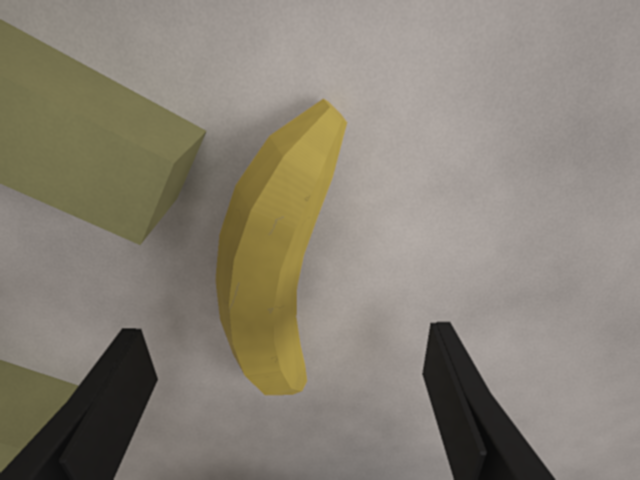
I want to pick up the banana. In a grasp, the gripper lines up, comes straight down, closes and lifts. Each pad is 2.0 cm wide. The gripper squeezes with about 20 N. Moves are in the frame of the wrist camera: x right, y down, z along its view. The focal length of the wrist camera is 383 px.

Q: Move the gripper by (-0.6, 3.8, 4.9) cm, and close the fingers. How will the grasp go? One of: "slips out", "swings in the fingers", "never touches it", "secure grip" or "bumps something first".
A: slips out
